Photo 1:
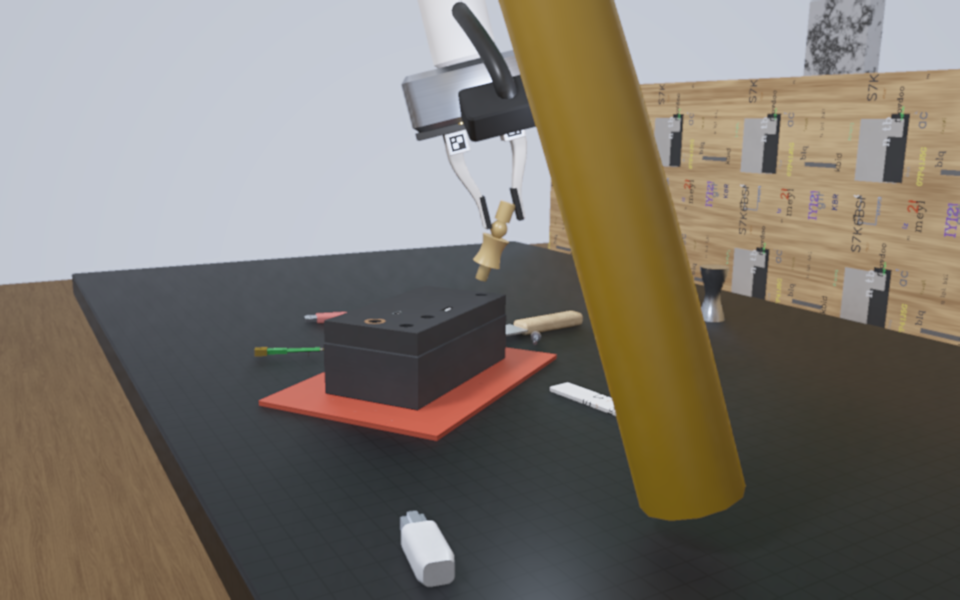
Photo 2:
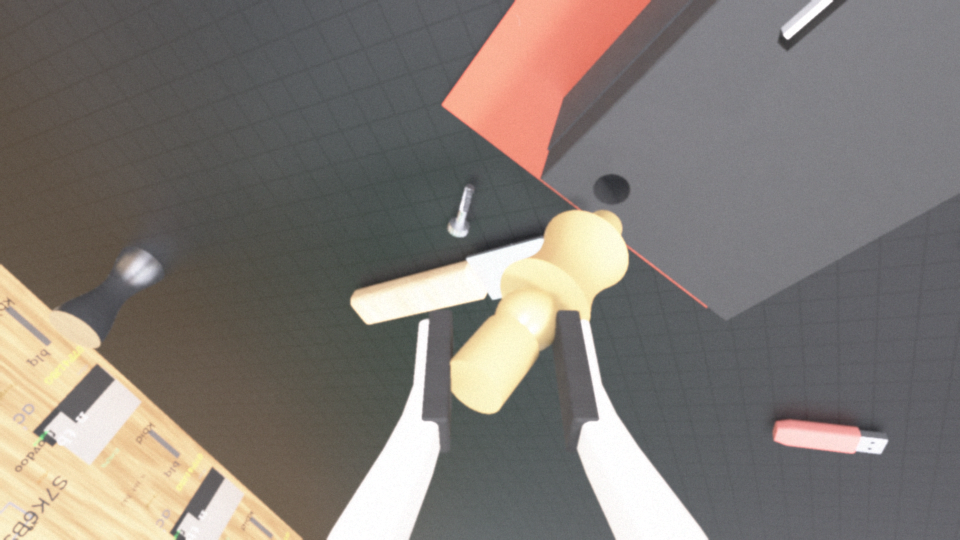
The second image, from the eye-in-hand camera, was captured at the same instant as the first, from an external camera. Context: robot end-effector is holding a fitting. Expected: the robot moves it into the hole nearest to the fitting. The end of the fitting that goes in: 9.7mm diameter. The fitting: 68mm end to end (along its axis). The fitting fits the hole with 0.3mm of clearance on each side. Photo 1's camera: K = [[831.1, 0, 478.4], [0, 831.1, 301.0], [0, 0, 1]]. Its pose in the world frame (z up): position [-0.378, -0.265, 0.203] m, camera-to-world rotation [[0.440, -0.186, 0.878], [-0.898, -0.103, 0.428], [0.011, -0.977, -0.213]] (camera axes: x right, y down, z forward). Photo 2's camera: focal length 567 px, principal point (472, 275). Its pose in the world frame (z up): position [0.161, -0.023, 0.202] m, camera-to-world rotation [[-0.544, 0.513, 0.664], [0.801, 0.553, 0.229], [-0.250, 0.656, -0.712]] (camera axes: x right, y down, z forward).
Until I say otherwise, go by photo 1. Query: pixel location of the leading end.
(480, 279)
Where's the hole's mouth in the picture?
(481, 294)
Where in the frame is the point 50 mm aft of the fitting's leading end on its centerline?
(500, 223)
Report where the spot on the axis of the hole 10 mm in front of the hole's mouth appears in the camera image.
(481, 283)
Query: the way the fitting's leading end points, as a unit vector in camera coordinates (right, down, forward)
[-0.33, 0.92, 0.20]
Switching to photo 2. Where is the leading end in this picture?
(605, 225)
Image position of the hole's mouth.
(611, 190)
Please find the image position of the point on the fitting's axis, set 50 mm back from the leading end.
(516, 333)
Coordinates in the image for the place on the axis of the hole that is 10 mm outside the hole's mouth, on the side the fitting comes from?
(608, 209)
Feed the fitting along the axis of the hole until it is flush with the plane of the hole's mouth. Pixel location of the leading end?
(609, 200)
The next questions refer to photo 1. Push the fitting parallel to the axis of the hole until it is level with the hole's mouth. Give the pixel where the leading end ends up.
(480, 293)
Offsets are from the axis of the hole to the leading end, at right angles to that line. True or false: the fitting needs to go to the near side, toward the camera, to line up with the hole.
True
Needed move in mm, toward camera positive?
3.5 mm
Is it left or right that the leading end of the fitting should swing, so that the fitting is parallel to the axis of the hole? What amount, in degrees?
right, 18.6°
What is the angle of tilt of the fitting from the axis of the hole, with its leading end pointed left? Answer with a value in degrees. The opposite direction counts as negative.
+18.6
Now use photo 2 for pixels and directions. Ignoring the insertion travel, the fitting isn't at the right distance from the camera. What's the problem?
It's too far from the camera.
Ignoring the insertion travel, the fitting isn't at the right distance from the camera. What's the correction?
Bring it closer to the camera.
